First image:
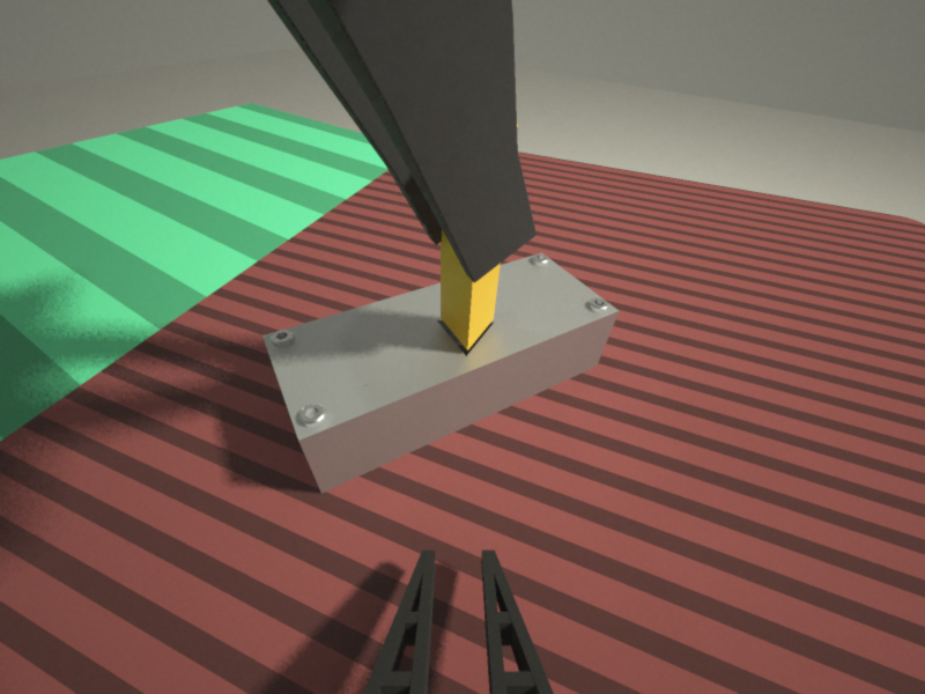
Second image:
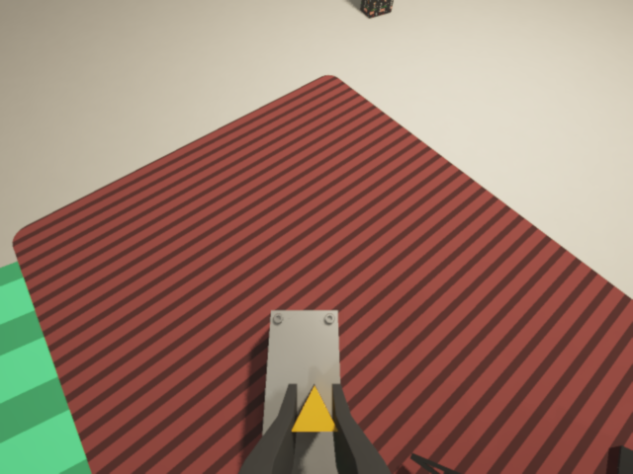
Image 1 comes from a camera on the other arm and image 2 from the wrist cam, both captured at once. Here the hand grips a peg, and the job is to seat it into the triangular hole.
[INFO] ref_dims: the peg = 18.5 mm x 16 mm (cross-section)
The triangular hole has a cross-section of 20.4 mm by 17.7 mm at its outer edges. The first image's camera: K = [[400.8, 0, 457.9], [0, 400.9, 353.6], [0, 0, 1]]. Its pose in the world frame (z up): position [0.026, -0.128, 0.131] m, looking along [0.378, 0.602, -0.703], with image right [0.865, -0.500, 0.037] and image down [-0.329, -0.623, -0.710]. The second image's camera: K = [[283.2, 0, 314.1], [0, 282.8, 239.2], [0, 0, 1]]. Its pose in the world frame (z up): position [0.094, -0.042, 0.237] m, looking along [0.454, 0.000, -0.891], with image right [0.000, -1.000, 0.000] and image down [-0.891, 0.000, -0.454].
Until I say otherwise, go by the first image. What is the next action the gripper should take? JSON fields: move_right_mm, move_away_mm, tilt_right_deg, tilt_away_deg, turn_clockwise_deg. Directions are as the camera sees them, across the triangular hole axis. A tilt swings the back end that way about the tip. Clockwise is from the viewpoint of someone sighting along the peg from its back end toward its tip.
{"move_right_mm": -0.4, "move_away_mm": 0.0, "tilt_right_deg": 0, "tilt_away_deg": 0, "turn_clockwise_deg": 0}
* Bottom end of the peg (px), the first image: [467, 328]
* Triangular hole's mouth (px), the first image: [465, 332]
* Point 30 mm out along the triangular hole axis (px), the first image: [471, 254]
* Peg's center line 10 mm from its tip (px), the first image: [468, 304]
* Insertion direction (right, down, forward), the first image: [-0.04, 0.71, 0.70]
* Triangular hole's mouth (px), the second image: [314, 405]
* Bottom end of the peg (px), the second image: [314, 405]
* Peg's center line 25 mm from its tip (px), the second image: [314, 408]
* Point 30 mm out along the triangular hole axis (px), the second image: [314, 409]
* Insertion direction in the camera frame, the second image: [0.00, 0.45, 0.89]
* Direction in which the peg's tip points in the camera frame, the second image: [0.00, 0.45, 0.89]
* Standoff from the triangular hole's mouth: 0.0019 m
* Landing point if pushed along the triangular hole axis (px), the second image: [314, 404]
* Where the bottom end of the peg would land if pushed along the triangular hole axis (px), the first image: [466, 332]
